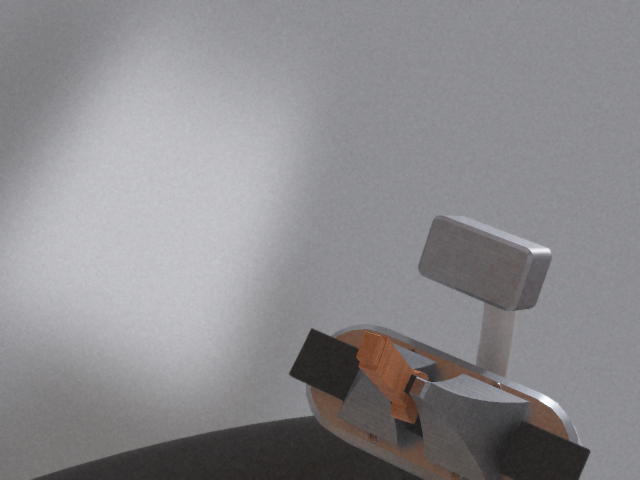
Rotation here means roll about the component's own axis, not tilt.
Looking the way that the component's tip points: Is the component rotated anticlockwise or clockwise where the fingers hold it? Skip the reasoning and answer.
clockwise
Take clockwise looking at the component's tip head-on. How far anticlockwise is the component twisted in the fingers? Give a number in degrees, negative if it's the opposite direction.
7
